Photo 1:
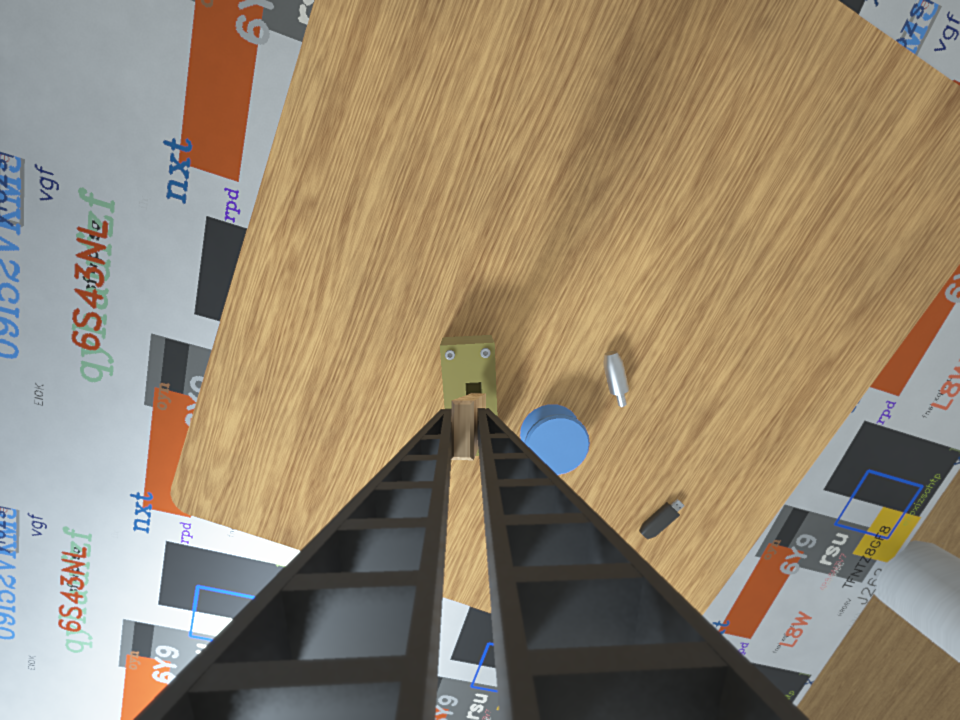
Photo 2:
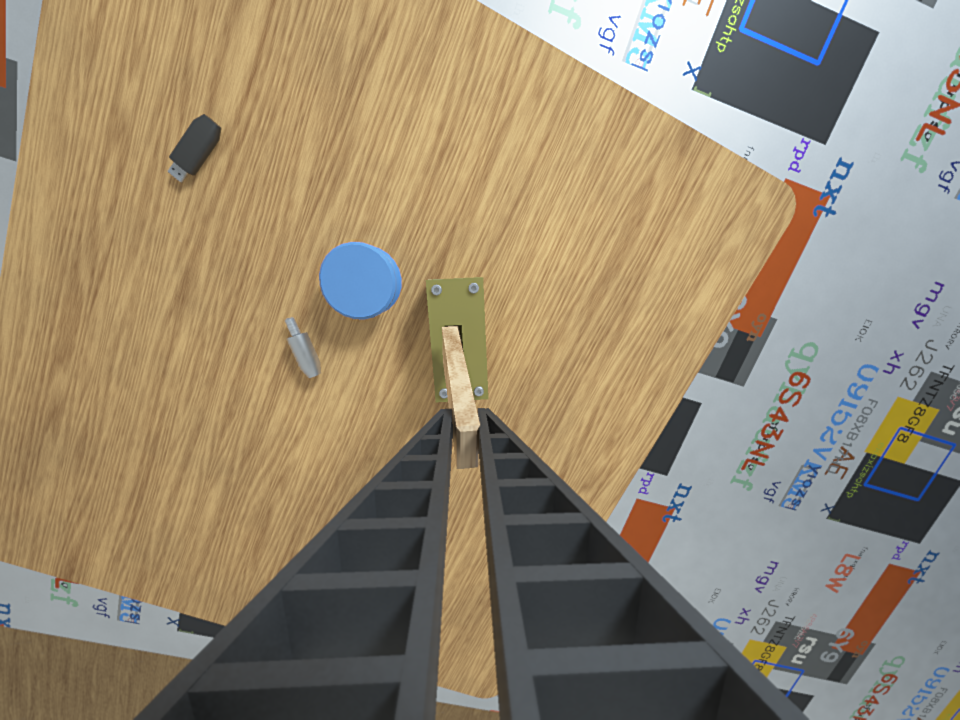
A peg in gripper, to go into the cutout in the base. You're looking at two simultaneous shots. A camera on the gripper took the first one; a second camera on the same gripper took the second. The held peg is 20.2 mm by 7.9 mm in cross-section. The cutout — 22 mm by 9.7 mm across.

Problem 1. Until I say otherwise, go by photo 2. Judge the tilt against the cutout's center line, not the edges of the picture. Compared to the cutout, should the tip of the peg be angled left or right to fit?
Right.

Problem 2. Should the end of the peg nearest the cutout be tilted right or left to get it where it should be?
right

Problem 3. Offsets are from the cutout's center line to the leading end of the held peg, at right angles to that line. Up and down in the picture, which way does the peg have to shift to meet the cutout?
Down

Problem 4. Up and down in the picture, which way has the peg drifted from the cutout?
Up

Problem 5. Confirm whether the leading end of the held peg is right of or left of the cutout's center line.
Left

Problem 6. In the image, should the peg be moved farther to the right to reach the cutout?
Yes

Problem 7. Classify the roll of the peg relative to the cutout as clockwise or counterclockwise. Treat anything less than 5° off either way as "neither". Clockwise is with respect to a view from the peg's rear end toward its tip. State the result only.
neither

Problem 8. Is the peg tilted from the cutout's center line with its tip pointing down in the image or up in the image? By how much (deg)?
Up, 17°

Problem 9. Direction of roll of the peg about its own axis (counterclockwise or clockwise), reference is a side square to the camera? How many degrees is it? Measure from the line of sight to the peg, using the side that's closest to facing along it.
Clockwise, 8°

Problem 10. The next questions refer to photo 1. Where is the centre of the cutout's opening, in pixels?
[474, 400]

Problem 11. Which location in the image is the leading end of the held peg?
[478, 411]

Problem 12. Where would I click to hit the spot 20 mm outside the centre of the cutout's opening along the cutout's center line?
[475, 413]

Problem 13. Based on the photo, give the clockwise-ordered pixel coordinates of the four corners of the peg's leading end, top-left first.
[474, 395], [483, 395], [483, 427], [473, 427]

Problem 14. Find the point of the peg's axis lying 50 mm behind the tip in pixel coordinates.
[470, 421]

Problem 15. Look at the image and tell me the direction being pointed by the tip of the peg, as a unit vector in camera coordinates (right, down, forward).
[0.07, 0.06, 1.00]

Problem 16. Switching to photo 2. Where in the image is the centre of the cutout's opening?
[454, 344]

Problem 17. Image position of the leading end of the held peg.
[449, 342]

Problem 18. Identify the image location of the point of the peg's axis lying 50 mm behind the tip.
[459, 399]

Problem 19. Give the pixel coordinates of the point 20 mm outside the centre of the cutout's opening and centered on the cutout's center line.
[453, 352]

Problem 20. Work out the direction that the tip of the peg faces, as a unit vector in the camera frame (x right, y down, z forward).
[-0.15, -0.51, 0.84]

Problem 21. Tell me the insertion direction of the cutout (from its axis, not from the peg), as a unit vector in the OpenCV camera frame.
[-0.04, -0.24, 0.97]

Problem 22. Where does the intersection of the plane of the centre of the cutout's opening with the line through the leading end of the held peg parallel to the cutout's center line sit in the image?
[450, 339]

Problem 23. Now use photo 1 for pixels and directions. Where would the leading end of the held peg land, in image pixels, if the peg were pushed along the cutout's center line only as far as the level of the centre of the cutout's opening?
[478, 404]

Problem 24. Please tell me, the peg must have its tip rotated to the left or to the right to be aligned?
To the left.

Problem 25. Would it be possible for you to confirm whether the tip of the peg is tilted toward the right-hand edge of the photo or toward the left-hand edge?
It is tilted toward the right-hand edge.

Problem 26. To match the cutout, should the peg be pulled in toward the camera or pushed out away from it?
Pulled in
